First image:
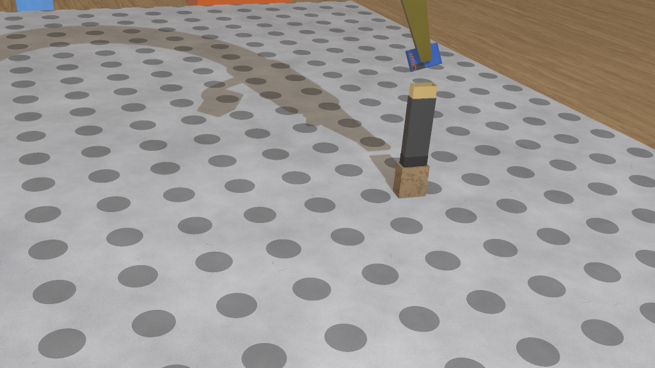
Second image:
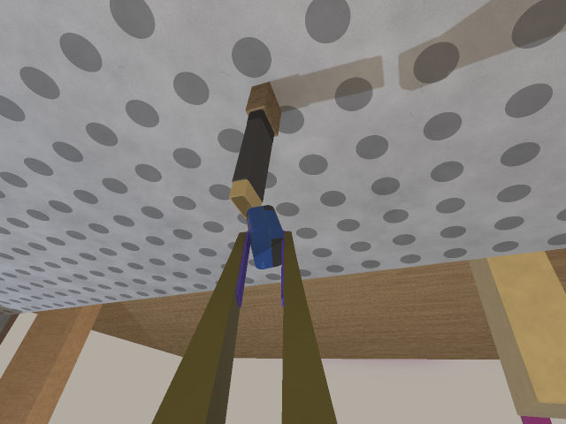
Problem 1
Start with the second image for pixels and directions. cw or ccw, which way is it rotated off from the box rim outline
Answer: cw

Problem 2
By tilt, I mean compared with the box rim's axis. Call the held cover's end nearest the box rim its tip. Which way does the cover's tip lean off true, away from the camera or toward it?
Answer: Away

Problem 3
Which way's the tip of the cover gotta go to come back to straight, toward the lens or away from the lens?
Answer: Toward

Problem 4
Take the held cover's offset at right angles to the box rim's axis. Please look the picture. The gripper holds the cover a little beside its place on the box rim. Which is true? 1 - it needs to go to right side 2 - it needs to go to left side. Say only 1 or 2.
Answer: 2

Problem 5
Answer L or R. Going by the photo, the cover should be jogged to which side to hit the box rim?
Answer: L

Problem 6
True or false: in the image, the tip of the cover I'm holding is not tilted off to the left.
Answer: False

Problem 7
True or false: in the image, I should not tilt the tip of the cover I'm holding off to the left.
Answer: True
